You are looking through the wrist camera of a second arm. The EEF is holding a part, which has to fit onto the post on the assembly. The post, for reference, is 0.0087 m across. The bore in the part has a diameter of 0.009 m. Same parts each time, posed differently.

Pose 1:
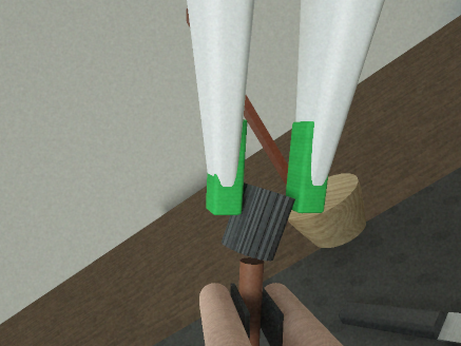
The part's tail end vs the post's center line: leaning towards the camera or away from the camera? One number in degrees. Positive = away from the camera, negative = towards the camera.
5
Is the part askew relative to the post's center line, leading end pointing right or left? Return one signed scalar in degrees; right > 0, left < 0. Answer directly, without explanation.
-16
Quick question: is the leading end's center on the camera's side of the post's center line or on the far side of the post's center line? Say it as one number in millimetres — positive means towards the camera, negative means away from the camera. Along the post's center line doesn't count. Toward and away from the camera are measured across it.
-0.5
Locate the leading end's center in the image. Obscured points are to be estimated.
[246, 250]
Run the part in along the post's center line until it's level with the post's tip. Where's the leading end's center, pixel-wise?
[246, 260]
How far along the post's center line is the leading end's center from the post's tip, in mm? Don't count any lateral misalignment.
3.6 mm

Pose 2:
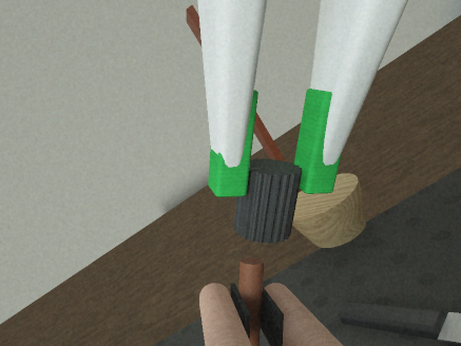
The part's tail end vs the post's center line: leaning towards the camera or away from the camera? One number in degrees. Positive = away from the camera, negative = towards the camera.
-14
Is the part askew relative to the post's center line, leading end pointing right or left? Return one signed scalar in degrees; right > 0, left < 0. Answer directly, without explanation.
-4
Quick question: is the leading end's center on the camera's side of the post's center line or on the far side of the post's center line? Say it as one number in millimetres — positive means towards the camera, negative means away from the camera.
1.8
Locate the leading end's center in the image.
[261, 230]
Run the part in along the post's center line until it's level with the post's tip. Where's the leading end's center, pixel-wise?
[259, 262]
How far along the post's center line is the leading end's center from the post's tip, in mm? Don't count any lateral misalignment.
12.1 mm

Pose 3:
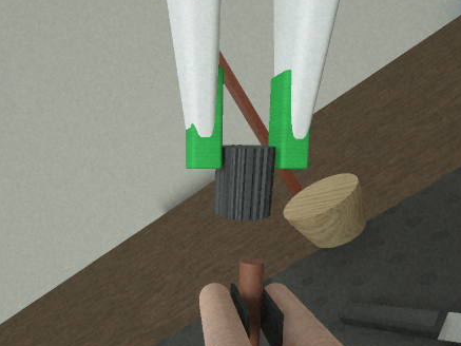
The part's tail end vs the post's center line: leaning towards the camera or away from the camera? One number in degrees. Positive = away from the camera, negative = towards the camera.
-5
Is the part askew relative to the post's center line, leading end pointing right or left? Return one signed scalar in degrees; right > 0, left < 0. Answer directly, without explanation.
-1
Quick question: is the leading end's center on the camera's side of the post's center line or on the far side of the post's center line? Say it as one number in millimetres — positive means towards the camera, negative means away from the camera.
1.4
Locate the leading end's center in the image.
[241, 213]
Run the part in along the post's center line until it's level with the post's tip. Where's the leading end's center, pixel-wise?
[240, 261]
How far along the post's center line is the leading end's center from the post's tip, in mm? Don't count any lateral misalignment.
17.9 mm

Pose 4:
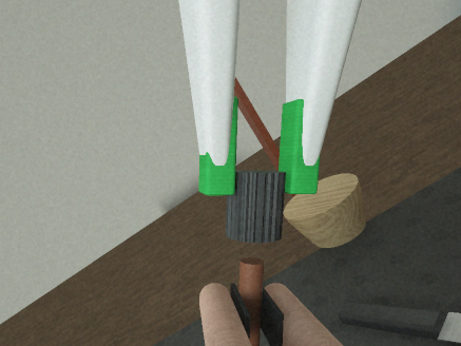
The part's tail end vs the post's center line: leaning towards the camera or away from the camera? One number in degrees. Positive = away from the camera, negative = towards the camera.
0
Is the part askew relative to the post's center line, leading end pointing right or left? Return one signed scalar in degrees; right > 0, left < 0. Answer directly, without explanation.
0
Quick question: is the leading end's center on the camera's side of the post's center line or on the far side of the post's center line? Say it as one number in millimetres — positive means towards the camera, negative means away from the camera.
0.0
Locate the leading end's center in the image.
[253, 236]
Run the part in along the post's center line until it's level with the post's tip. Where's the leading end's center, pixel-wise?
[251, 261]
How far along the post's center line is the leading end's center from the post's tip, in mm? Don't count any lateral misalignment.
9.3 mm

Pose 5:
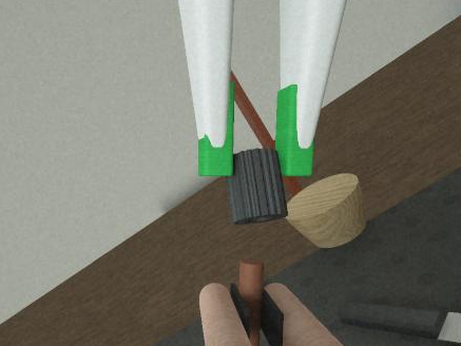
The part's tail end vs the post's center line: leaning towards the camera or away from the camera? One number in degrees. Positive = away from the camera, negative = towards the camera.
18
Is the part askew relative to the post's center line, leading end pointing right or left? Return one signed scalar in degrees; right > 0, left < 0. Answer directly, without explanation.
11
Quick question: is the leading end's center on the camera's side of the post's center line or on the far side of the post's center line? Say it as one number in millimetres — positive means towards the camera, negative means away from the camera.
-0.8
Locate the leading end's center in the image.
[259, 219]
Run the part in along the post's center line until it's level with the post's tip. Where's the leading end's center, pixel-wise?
[257, 260]
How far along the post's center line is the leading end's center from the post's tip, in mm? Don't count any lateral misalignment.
15.5 mm

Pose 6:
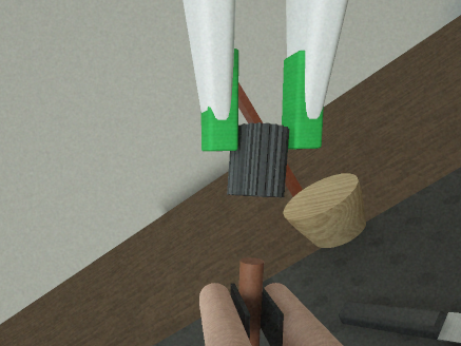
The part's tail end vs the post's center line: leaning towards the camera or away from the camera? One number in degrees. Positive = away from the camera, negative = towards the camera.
8
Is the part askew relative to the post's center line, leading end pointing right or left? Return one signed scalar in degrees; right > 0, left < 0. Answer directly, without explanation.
-1
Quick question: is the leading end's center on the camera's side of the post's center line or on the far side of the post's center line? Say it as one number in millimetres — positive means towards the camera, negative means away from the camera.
0.0
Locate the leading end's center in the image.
[255, 195]
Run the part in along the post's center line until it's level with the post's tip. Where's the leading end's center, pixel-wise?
[251, 261]
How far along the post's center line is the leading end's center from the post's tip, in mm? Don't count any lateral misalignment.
24.1 mm
